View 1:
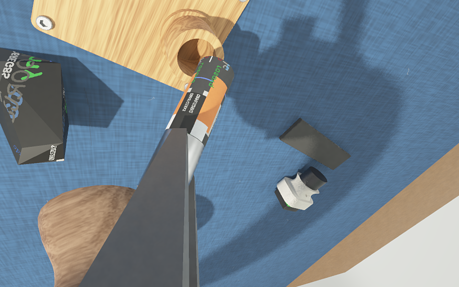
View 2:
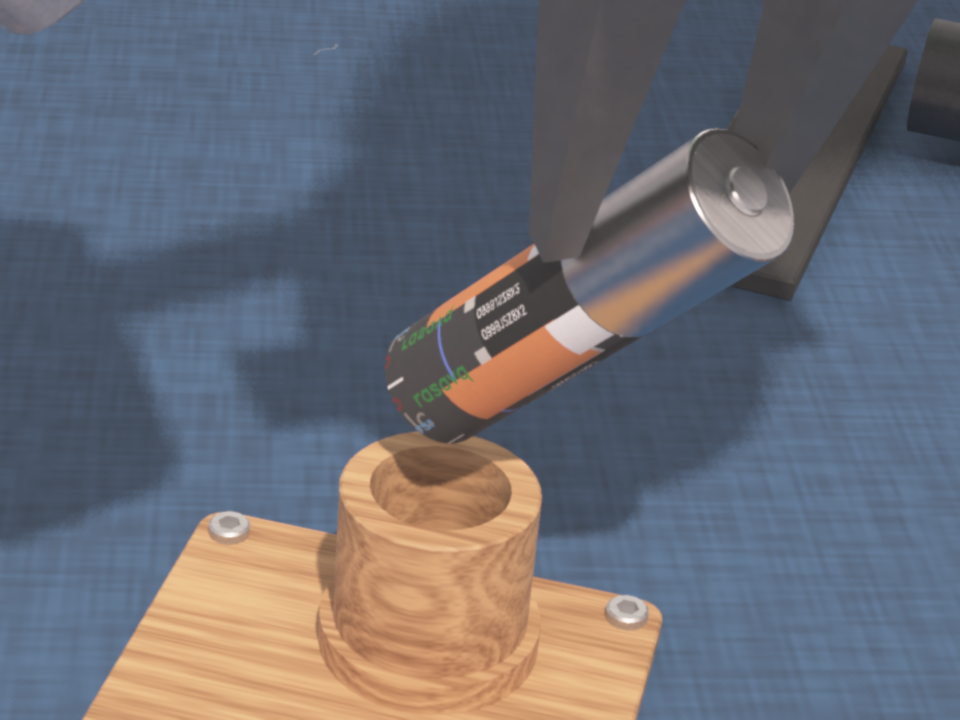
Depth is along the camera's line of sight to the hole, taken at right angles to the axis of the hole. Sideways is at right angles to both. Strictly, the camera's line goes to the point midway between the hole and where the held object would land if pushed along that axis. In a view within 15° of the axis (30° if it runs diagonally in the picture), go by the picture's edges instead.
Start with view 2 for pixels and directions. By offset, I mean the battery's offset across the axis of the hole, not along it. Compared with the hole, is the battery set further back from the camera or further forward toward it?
Further back

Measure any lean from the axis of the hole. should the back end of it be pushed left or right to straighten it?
left

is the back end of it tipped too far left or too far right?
right

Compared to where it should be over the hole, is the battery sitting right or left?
left

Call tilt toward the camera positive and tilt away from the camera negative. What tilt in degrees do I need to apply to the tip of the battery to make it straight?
+27°

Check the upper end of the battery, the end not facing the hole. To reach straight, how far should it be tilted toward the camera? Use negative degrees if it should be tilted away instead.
-27°

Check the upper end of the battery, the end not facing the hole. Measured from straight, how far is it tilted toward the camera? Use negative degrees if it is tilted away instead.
27°
